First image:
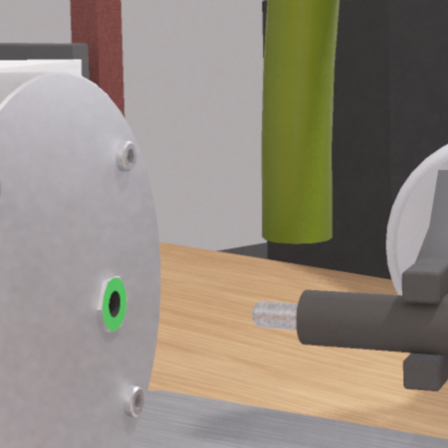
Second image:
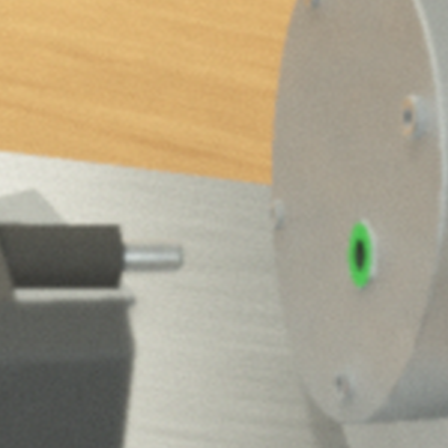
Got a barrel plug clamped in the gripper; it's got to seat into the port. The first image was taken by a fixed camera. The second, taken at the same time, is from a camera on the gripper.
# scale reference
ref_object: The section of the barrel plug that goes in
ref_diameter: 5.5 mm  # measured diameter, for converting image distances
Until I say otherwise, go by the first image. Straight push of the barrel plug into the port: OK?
Yes. It's lined up and straight, so slide it straight in.
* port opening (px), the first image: (114, 304)
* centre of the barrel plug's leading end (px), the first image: (255, 313)
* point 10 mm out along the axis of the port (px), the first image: (155, 306)
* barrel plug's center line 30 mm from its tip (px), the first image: (394, 323)
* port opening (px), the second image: (359, 254)
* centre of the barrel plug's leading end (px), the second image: (181, 256)
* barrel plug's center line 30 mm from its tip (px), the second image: (8, 256)
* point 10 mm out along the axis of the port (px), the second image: (308, 255)
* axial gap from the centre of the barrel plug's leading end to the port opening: 3.31 cm
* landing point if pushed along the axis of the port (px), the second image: (360, 255)
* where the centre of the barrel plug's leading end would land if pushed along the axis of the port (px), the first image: (114, 304)
